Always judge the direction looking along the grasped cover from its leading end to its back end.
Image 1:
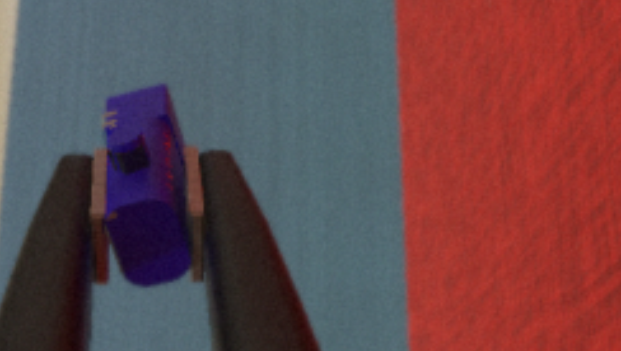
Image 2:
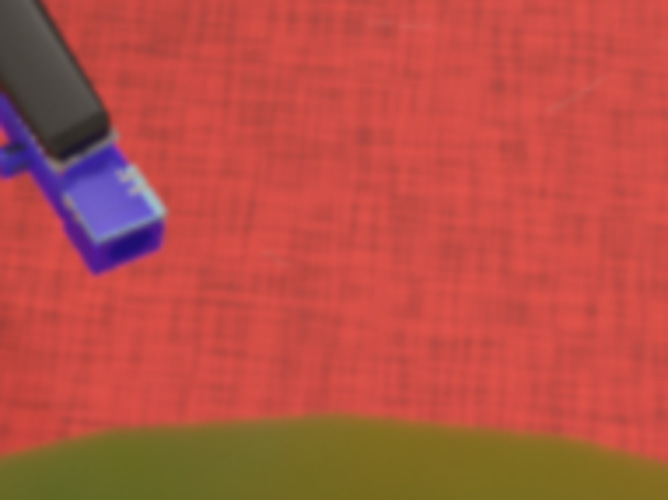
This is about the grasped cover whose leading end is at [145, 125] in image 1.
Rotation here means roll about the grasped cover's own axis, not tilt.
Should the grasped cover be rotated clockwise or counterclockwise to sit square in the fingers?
Counterclockwise
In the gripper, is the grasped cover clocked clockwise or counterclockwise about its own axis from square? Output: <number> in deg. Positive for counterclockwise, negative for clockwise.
-14.6
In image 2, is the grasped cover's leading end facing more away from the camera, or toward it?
Toward
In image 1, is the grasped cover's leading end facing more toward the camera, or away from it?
Away
